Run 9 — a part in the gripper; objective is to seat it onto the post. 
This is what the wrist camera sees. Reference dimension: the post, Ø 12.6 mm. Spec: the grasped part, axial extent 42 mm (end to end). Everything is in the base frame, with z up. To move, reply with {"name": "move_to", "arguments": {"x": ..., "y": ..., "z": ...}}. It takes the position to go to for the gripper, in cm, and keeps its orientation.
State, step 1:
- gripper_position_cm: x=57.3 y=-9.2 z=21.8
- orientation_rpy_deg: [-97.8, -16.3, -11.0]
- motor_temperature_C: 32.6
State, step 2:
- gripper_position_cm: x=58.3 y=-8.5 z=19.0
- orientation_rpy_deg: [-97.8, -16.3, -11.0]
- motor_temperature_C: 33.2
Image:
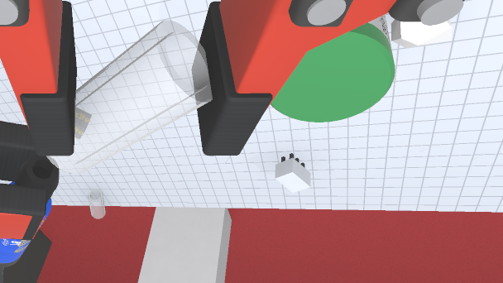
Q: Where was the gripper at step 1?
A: x=57.3 y=-9.2 z=21.8

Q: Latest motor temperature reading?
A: 33.2 C

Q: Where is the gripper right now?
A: x=58.3 y=-8.5 z=19.0
